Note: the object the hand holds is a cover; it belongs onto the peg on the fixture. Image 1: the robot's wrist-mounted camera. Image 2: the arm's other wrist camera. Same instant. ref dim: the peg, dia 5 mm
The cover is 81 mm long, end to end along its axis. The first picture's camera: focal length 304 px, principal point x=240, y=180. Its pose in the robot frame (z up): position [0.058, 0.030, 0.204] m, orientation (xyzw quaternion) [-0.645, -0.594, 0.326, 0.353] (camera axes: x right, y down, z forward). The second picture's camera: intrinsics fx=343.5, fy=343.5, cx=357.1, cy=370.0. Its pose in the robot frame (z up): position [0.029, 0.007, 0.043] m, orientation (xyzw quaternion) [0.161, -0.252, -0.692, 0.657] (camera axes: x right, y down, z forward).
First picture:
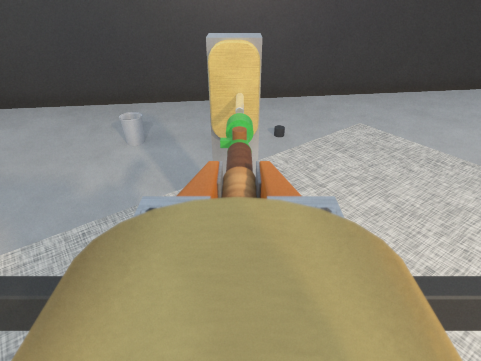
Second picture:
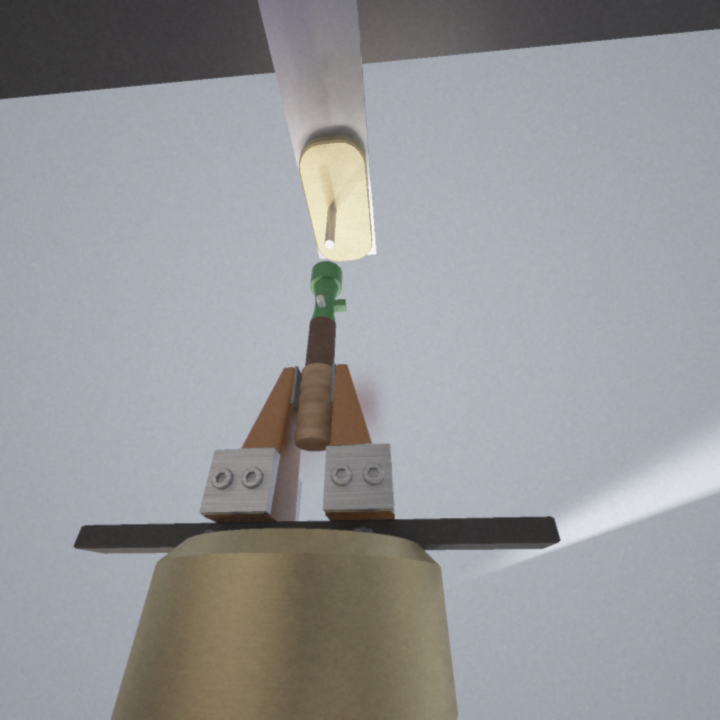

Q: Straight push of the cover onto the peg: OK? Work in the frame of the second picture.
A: Yes. It's lined up and straight, so slide it straight on.
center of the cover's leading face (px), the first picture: x=239, y=125
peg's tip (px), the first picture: x=239, y=111
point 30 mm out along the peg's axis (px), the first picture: x=239, y=132
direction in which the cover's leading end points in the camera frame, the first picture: [0.00, -0.54, 0.84]
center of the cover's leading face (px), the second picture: x=327, y=273
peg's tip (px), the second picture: x=329, y=244
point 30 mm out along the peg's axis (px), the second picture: x=325, y=287
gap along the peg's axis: 20.5 mm
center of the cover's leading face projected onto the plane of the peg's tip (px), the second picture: x=329, y=244
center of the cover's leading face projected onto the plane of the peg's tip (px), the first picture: x=239, y=111
